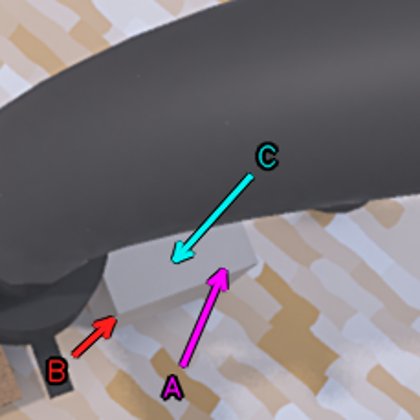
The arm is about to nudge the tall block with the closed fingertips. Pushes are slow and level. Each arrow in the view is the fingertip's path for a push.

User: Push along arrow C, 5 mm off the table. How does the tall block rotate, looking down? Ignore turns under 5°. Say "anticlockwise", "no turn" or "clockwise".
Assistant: no turn
